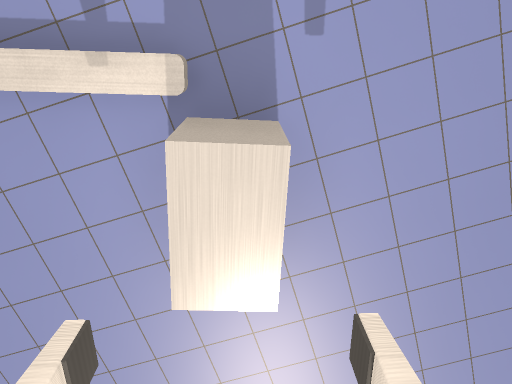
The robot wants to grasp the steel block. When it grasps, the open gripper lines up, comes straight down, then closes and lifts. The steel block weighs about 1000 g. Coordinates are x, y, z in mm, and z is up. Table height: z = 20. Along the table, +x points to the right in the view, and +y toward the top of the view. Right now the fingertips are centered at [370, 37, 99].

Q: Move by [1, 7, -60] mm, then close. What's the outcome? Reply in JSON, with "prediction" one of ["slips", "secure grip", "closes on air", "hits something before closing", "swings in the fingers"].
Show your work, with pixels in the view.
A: Open fingertips: [146, 232] and [318, 229]
Their height above the table: 19 mm
Way in: clear.
The fingers overlap it by 30 mm from their tips.
Width at the pads: 41 mm
Once gripped, the pads press on it head-on.
Weight: about 1000 g
Center of mass: [229, 207], 13 mm horizontally from the middle of where it's gripped
The pads can hold that.
Answer: {"prediction": "secure grip"}

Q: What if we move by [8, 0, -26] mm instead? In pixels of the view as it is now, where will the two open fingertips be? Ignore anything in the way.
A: [145, 289] and [354, 285]

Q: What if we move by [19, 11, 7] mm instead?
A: [150, 326] and [431, 319]

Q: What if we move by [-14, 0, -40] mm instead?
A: [98, 270] and [290, 266]

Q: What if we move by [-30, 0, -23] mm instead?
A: [33, 297] and [250, 292]
